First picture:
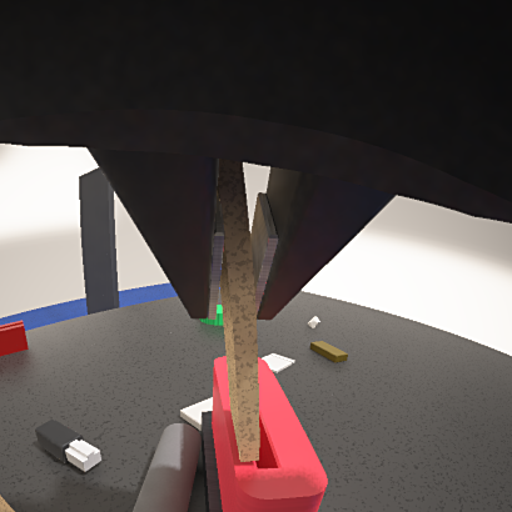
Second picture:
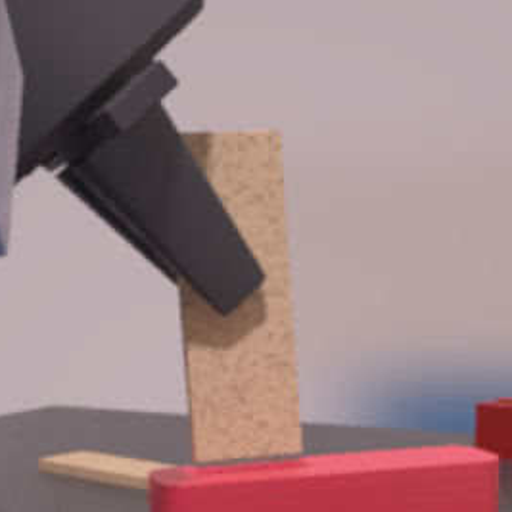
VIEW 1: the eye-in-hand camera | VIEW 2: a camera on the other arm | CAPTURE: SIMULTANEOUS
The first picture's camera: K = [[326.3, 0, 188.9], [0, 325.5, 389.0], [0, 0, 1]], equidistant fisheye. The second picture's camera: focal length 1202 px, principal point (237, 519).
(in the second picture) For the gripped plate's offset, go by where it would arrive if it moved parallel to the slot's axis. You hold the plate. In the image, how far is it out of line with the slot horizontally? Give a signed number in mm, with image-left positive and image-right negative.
+1 mm
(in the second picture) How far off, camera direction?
5 mm too far from the camera.
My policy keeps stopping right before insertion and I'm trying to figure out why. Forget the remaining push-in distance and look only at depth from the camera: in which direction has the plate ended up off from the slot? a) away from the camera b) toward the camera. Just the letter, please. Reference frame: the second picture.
a
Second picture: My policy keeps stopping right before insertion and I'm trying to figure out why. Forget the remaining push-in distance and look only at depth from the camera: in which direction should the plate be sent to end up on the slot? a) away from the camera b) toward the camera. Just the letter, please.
b
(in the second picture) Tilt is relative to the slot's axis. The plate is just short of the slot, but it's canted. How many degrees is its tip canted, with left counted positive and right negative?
-3°
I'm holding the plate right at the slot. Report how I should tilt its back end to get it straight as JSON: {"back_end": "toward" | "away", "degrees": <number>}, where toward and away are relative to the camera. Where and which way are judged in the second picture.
{"back_end": "toward", "degrees": 6}
